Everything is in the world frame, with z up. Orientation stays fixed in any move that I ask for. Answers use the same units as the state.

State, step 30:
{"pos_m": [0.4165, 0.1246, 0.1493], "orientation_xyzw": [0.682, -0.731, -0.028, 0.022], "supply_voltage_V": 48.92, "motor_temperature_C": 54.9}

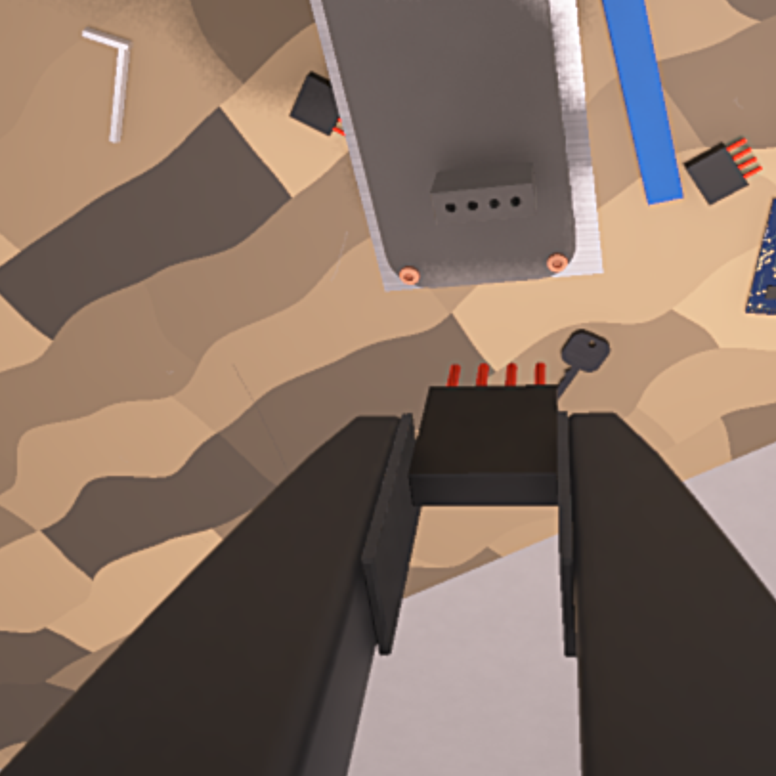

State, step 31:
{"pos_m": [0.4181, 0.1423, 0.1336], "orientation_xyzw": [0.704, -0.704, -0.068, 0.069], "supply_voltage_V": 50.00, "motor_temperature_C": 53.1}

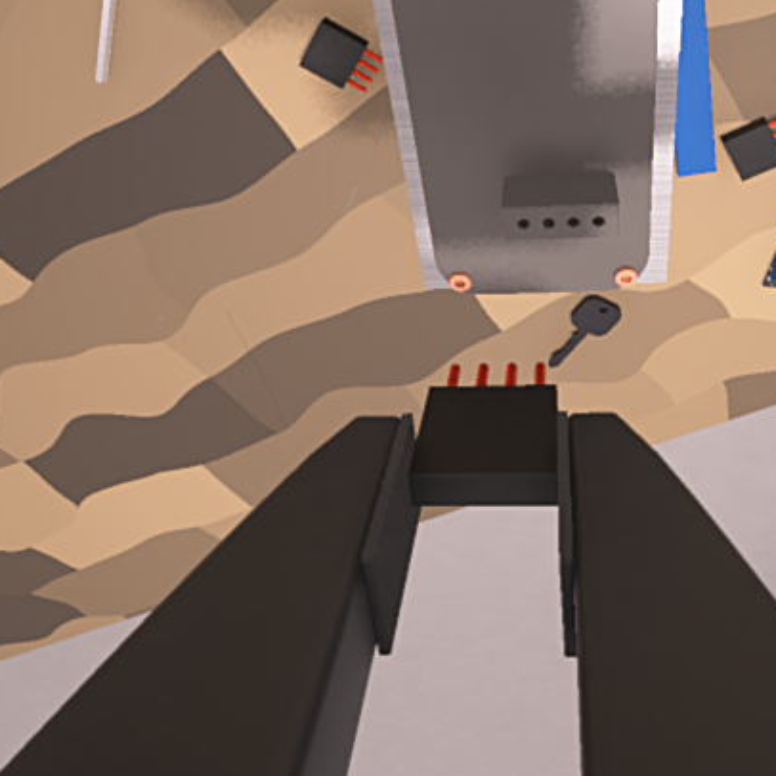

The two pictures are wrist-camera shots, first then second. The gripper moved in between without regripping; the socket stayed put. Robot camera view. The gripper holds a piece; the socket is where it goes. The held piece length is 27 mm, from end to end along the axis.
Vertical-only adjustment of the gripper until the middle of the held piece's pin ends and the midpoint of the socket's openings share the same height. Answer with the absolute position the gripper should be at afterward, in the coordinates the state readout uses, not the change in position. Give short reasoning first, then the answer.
Now at [0.4181, 0.1423, 0.1336]
Move by [0.0000, 0.0000, -0.0274]
x: 0.4181 + 0.0000 = 0.4181
y: 0.1423 + 0.0000 = 0.1423
z: 0.1336 - 0.0274 = 0.1062
Answer: [0.4181, 0.1423, 0.1062]
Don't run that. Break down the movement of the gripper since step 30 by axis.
[0.0016, 0.0177, -0.0157]
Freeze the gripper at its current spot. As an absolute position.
[0.4181, 0.1423, 0.1336]
